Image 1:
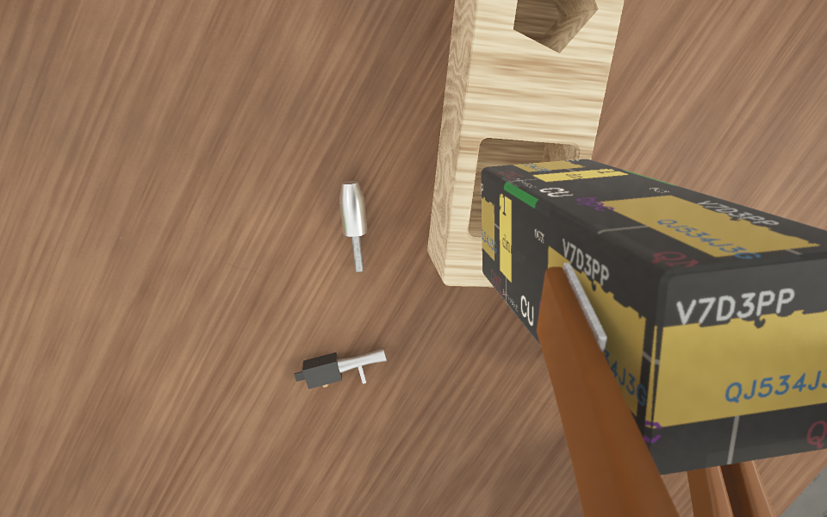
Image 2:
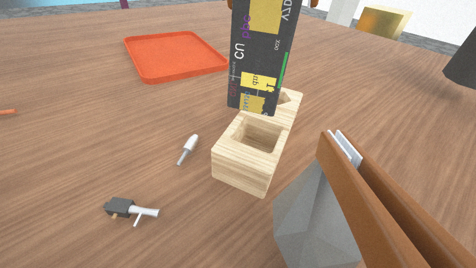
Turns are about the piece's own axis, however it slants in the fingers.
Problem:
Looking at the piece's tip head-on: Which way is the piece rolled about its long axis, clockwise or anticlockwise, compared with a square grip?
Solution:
Clockwise
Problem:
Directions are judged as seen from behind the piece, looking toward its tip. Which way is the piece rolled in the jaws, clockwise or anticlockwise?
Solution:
Anticlockwise
